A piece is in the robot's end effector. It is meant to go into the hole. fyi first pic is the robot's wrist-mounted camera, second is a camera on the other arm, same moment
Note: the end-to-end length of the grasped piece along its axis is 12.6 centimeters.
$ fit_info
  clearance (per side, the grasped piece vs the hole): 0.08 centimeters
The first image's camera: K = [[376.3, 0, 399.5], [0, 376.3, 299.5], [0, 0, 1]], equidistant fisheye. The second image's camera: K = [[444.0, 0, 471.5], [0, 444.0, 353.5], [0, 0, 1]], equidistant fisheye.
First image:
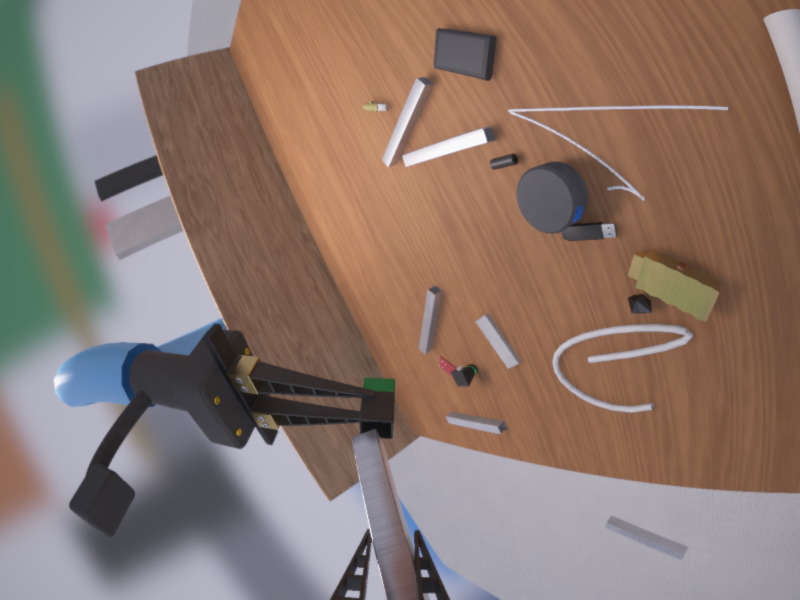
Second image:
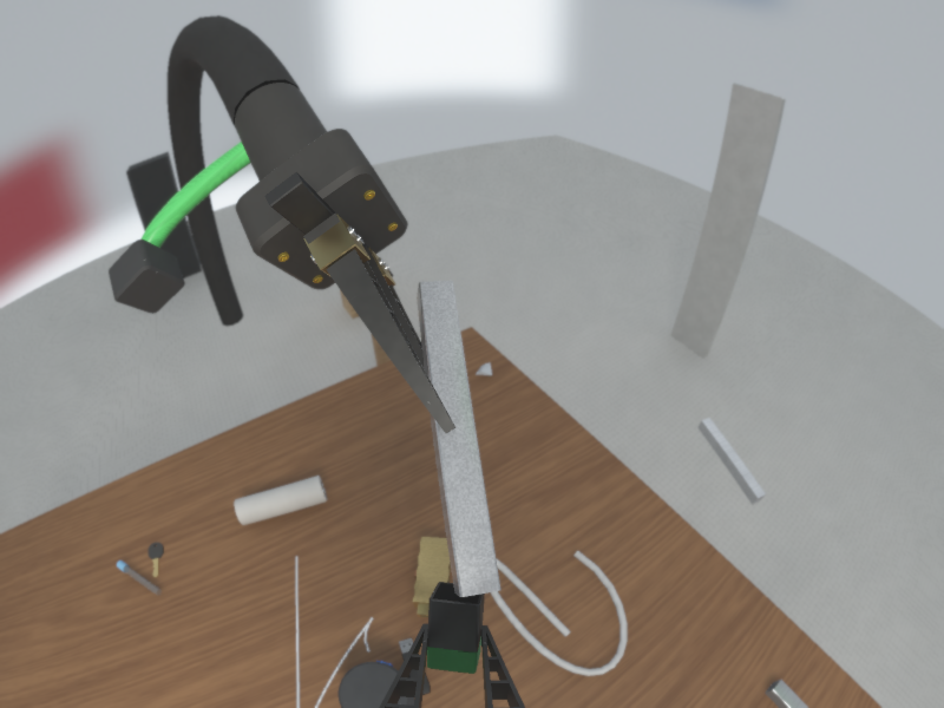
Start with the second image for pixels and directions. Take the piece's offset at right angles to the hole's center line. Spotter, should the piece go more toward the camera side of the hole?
No
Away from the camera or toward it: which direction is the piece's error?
Toward the camera.
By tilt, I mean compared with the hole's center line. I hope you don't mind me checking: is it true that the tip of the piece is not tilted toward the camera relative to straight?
No
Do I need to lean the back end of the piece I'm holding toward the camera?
Yes.
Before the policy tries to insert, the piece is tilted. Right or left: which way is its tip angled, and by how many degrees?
Right, 11 degrees
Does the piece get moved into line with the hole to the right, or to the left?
left
